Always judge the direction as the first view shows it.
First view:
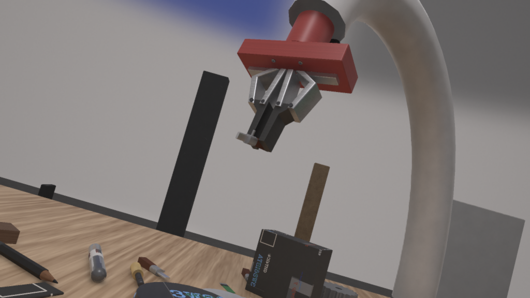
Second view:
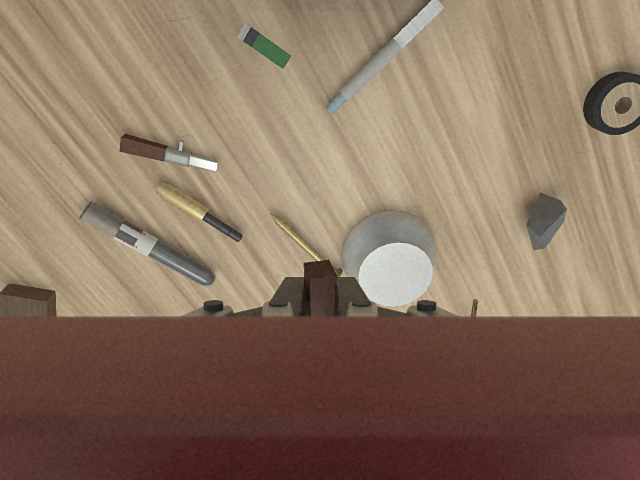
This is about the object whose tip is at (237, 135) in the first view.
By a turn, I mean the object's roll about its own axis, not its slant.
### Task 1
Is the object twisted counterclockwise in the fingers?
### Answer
No
